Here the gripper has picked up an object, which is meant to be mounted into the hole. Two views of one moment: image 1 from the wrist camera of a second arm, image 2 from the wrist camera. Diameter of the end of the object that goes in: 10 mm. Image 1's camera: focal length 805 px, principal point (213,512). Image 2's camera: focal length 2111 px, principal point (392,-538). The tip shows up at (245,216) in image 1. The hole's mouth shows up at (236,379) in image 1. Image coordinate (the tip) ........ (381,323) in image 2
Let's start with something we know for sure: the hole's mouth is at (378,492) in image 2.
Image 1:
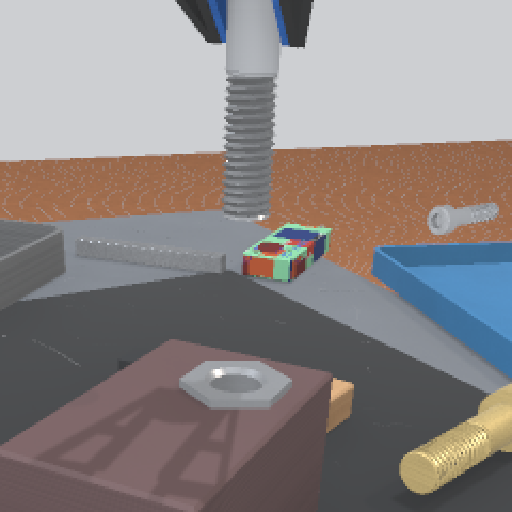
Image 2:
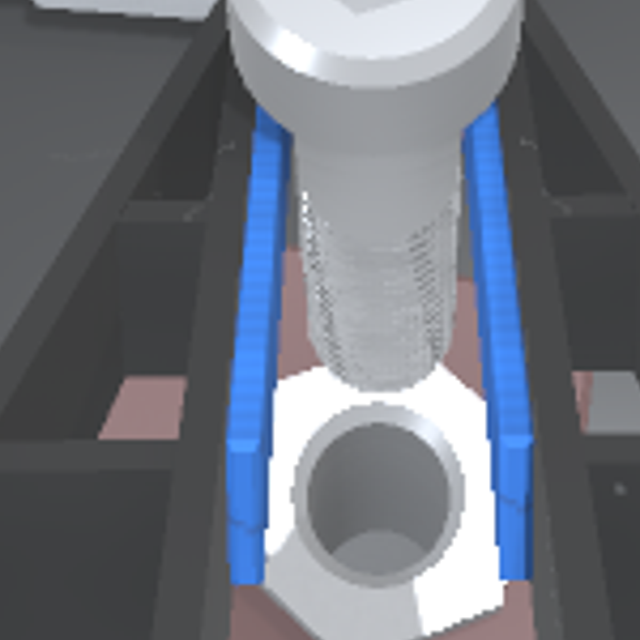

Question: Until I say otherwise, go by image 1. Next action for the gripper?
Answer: It's lined up and straight, so slide it straight in.
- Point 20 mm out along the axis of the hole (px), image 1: (240,289)
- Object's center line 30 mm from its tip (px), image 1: (253,40)
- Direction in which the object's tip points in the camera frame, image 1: [-0.02, 0.84, 0.54]
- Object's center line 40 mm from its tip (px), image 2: (375,38)
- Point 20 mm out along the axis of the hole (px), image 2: (377,402)
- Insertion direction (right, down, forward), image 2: [0.00, 0.68, 0.73]
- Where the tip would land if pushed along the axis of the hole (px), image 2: (382,491)
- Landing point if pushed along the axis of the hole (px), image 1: (237,379)
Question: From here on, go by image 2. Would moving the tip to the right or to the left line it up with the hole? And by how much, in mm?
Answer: 0 mm
